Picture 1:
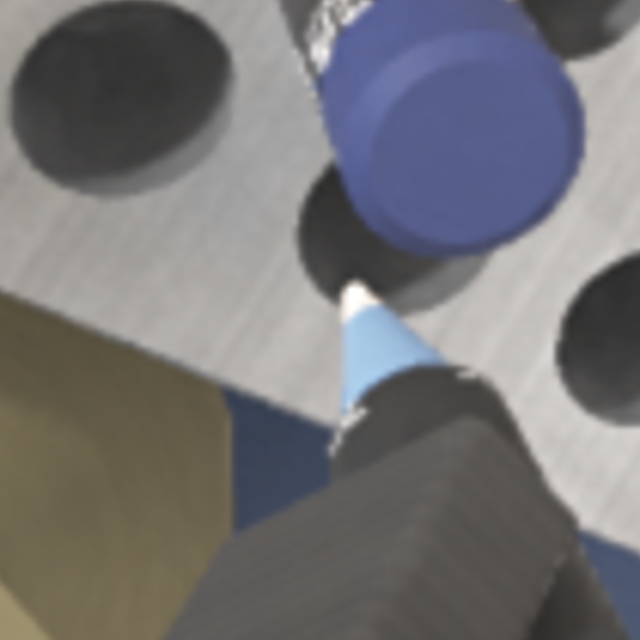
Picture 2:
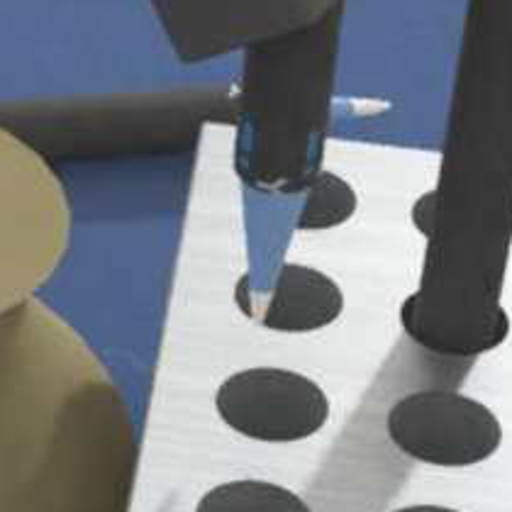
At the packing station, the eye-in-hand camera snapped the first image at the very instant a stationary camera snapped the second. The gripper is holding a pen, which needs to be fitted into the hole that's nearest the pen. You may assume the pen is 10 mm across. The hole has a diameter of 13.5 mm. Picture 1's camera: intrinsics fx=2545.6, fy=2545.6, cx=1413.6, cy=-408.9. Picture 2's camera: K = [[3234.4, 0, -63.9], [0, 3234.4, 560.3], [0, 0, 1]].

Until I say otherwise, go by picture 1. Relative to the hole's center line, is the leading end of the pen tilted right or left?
left
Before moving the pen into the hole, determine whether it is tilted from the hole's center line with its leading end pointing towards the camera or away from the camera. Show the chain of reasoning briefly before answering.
Leading end at [354, 292]
10 mm back along its center line: [380, 351]
If it were straight, that would be at [372, 347]
The difference has a component of 6.3 px away from the camera
At about 14.91 px/mm, that's 6.3 / 14.91 = 0.4 mm
Its tail end leans asin(0.4 / 10) = 2° that way, so its leading end points towards the camera
Answer: towards
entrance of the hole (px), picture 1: [401, 223]
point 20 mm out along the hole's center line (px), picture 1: [443, 326]
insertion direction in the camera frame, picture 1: [-0.48, -0.11, 0.87]
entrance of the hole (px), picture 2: [272, 404]
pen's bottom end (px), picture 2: [257, 323]
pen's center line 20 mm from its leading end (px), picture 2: [273, 192]
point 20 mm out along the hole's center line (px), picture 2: [290, 271]
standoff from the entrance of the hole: 9.4 mm
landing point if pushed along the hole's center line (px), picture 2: [249, 384]
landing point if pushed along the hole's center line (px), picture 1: [338, 244]
